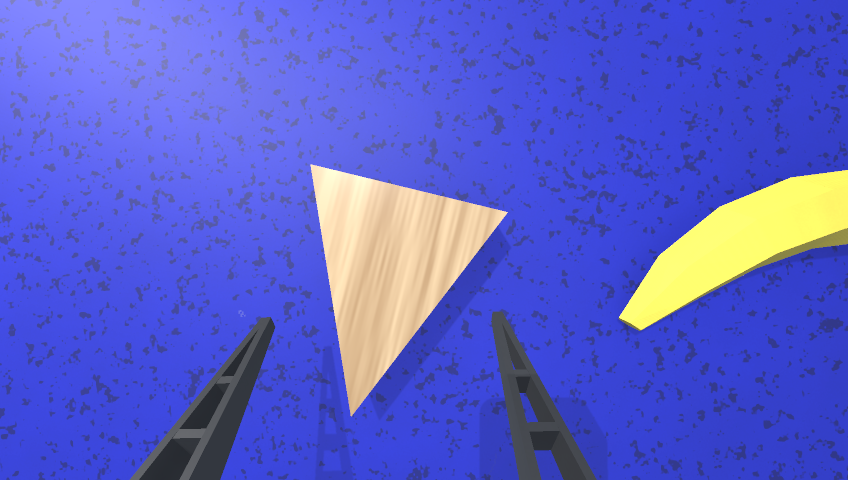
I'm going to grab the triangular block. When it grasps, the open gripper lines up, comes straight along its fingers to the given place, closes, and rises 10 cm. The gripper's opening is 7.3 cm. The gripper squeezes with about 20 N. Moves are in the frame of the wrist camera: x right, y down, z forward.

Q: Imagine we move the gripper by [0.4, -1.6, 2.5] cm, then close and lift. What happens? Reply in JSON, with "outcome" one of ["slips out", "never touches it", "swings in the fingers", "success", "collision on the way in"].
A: {"outcome": "success"}

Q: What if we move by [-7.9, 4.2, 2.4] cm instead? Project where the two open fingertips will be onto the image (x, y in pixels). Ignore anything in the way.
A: [103, 411] and [283, 408]

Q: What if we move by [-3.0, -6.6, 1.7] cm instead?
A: [213, 138] and [403, 131]

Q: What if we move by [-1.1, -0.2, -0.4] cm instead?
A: [234, 317] and [459, 311]
